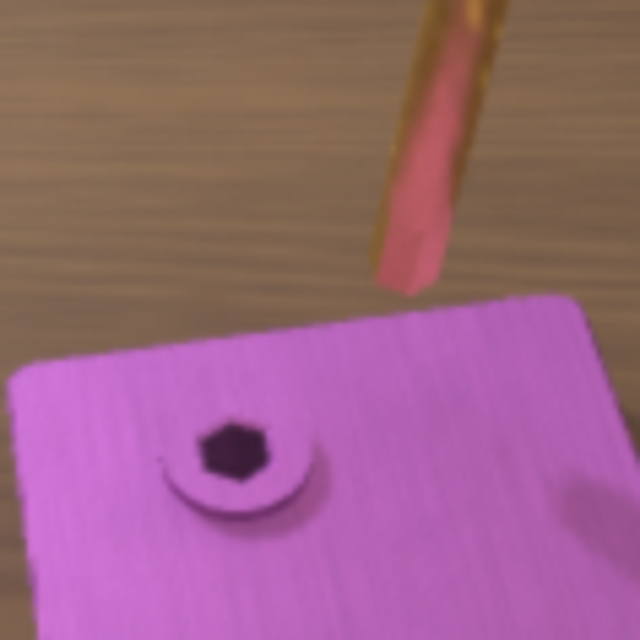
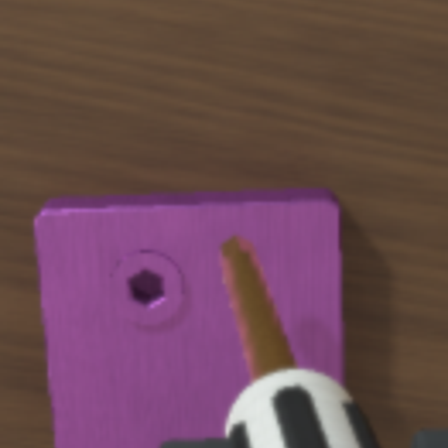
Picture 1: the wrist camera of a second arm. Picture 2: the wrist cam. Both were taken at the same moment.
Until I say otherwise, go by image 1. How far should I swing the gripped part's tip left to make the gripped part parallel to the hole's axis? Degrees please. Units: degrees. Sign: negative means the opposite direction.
-7
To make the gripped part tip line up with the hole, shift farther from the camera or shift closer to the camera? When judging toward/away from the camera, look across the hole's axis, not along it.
closer
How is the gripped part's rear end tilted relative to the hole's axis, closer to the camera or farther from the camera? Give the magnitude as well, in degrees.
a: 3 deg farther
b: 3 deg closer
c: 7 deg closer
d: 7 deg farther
b
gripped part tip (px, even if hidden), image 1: (401, 270)
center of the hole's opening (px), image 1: (236, 448)
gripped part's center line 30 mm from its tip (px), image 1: (454, 53)
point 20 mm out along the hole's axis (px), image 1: (232, 310)
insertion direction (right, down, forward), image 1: [0.06, 0.75, 0.66]
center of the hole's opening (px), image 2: (146, 288)
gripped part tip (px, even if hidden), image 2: (236, 252)
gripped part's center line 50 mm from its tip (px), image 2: (269, 357)
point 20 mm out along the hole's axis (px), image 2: (138, 319)
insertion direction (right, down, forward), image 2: [0.02, -0.39, 0.92]
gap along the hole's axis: 11.5 mm
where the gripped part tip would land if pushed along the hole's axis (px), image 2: (237, 237)
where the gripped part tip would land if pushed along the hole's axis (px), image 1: (398, 347)
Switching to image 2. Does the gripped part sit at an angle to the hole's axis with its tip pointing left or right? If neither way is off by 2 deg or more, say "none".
left
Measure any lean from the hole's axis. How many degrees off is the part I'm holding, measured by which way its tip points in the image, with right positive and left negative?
-6°
